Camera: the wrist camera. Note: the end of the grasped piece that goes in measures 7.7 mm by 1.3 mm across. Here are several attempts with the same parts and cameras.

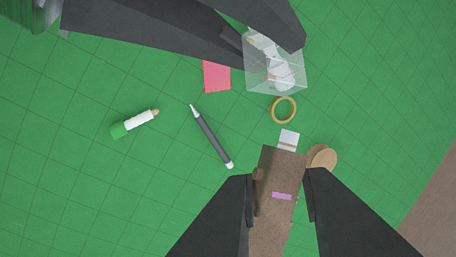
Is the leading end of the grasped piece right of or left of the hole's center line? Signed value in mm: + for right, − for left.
3.0

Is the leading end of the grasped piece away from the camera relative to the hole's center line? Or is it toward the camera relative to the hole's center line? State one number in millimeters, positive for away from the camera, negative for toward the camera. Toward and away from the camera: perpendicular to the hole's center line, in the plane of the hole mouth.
4.2
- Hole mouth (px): [277, 89]
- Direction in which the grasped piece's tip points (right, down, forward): [0.25, -0.97, -0.03]

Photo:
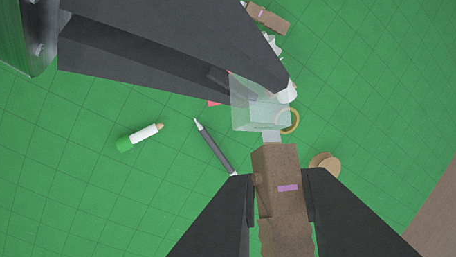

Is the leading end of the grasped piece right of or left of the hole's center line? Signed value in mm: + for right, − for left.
2.8

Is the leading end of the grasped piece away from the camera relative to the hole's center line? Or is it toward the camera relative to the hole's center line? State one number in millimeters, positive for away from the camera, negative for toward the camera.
-0.7
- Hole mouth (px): [262, 128]
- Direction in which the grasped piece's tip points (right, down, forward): [-0.13, -0.97, 0.23]

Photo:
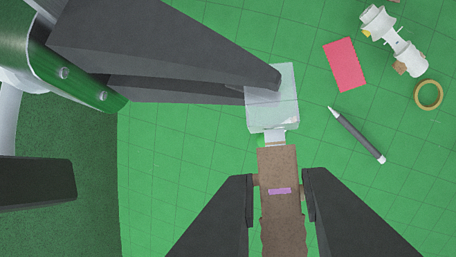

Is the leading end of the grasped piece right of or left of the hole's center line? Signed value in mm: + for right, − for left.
0.0

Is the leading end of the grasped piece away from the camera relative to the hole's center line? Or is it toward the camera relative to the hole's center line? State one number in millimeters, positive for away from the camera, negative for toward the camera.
0.0
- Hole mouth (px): [273, 128]
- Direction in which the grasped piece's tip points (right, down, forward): [-0.08, -0.99, 0.14]

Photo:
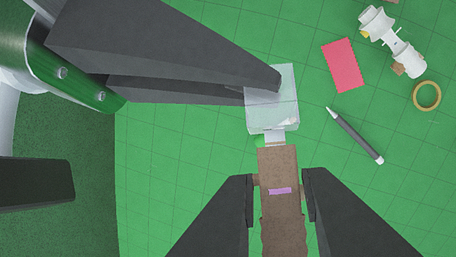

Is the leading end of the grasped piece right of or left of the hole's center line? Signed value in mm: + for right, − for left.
0.1

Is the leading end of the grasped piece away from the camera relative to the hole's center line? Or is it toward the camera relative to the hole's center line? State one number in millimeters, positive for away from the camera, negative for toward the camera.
0.4
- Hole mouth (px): [273, 129]
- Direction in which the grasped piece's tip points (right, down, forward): [-0.08, -0.99, 0.15]

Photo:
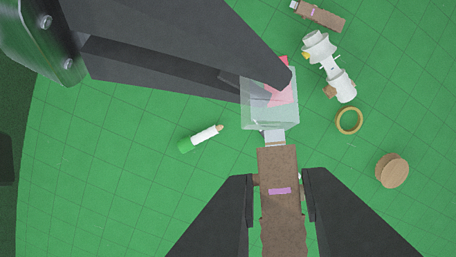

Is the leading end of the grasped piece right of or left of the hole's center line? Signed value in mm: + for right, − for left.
1.5

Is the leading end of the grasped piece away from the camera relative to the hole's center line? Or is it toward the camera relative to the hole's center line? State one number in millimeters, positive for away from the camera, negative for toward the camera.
-1.0
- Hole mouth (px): [269, 126]
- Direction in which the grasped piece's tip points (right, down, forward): [-0.08, -0.99, 0.14]
